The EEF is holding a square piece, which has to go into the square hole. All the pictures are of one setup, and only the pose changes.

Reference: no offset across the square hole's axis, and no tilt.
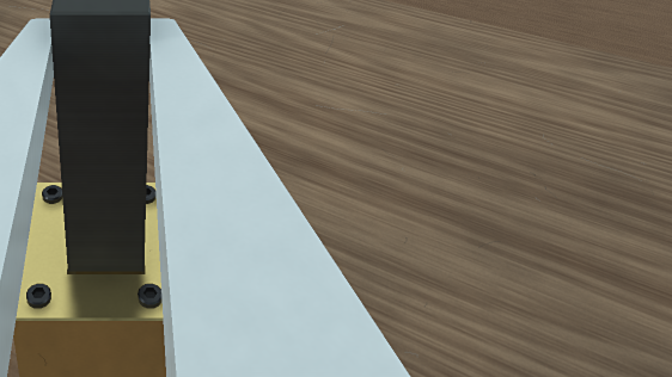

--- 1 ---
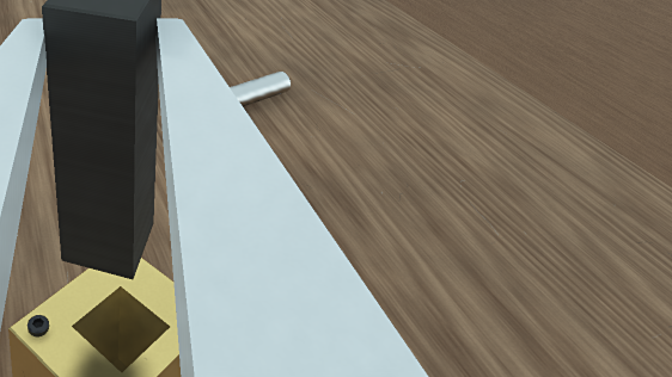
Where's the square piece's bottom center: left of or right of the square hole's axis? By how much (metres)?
0.0037 m left
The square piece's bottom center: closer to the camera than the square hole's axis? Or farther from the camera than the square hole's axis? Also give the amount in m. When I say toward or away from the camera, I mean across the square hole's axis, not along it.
0.0034 m farther
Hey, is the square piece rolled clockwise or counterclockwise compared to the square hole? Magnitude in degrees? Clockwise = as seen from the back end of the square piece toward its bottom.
26.4° counterclockwise
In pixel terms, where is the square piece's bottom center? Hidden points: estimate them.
(109, 242)

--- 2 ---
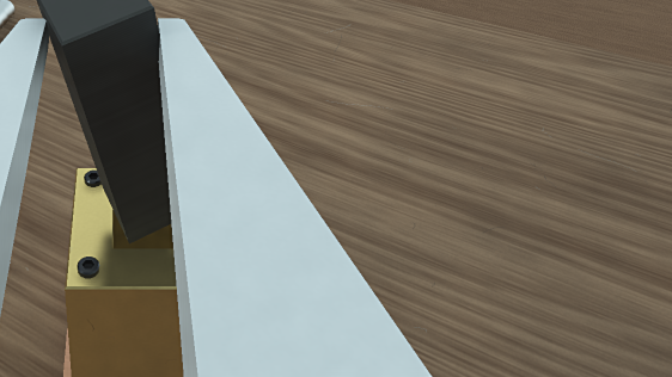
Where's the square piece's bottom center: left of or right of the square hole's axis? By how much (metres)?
0.0002 m right
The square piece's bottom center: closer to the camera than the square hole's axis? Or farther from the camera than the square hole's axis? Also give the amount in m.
0.0016 m closer
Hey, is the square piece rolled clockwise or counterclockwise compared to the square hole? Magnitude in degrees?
21.6° counterclockwise
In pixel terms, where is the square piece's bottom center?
(147, 202)

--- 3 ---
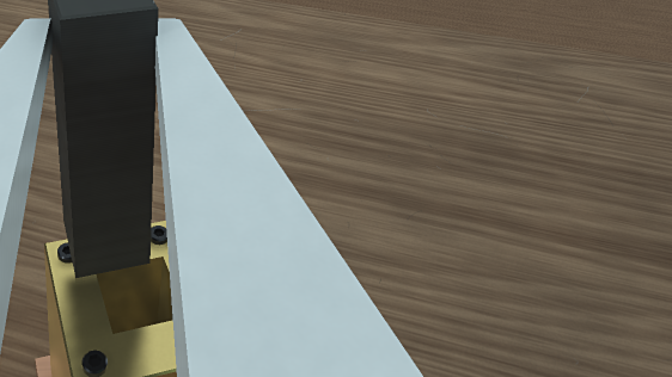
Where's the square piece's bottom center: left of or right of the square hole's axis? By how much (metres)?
0.0090 m left
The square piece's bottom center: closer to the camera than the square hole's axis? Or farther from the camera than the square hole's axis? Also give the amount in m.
0.0057 m farther
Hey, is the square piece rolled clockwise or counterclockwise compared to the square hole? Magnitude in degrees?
1.5° clockwise
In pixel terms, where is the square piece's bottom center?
(105, 242)

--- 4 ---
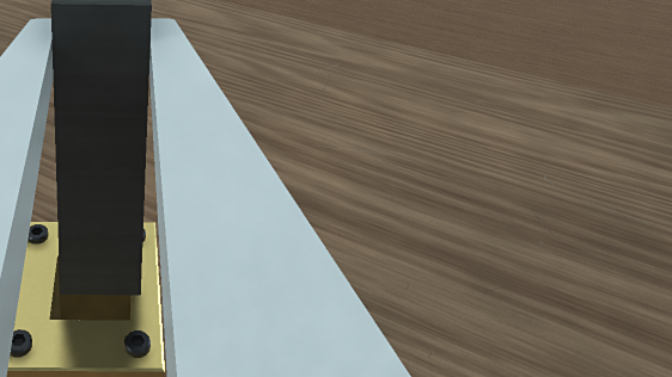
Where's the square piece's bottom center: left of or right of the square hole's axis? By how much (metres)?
0.0021 m right
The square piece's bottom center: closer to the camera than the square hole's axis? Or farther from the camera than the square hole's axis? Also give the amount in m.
0.0024 m farther
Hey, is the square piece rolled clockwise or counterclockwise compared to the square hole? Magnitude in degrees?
0.0°
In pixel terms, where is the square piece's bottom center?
(101, 266)

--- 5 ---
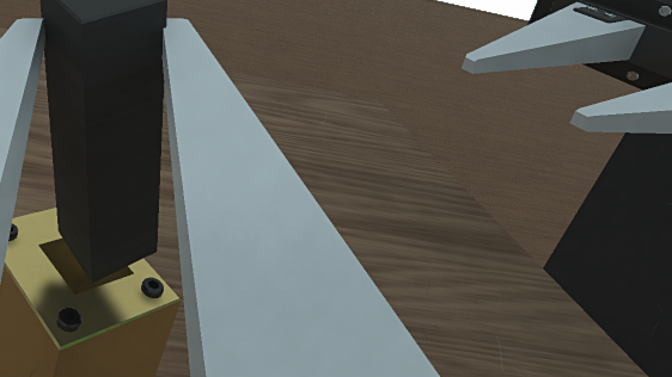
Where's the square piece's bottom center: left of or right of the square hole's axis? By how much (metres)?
0.0039 m right
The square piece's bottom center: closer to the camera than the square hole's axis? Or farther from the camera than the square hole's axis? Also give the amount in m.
0.0040 m closer
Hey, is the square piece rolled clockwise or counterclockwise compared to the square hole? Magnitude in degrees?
4.6° clockwise
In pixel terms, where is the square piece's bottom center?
(106, 242)
